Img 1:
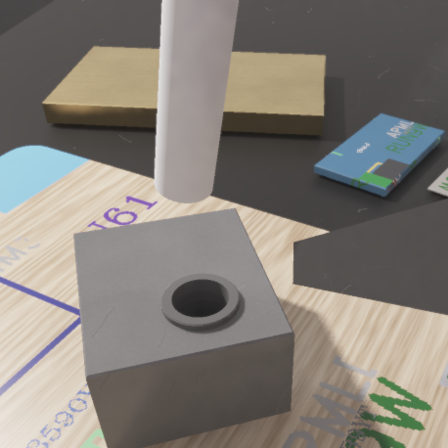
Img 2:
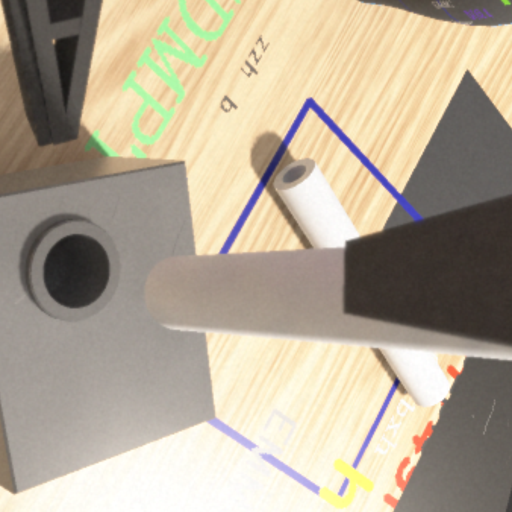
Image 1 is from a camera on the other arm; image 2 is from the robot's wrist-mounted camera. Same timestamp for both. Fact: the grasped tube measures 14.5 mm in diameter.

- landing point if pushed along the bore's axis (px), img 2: (82, 270)
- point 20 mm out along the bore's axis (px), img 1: (195, 242)
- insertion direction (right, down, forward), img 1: [-0.01, 0.75, 0.67]
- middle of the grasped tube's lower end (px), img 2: (178, 293)

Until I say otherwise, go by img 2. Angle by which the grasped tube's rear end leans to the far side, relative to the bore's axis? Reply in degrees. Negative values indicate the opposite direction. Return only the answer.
-11
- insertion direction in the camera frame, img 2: [-0.66, -0.16, 0.74]
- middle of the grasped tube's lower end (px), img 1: (183, 184)
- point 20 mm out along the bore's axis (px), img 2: (124, 282)
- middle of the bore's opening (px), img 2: (77, 271)

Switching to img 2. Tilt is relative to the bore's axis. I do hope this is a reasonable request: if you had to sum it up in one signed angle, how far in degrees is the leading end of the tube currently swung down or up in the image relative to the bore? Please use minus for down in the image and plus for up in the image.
-5°

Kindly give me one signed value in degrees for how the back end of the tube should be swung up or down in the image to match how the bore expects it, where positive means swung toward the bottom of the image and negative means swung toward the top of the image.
+5°
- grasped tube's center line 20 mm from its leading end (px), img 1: (190, 113)
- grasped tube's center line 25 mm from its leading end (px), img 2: (238, 294)

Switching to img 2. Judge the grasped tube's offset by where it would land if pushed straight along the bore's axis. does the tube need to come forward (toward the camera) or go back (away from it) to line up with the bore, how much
forward, 1.3 mm

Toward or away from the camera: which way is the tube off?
Away from the camera
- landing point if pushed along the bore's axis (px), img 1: (195, 298)
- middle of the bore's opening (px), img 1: (200, 297)

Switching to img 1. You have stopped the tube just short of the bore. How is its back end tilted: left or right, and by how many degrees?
Right, 9°

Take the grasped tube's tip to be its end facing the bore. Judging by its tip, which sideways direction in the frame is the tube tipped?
Left
